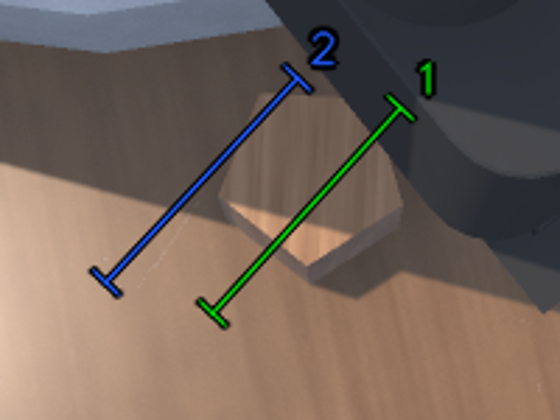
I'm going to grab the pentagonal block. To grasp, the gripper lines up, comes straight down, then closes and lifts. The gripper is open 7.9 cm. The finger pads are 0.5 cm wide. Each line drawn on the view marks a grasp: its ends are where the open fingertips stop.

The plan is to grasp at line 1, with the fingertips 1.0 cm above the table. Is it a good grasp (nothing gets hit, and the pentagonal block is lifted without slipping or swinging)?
Yes
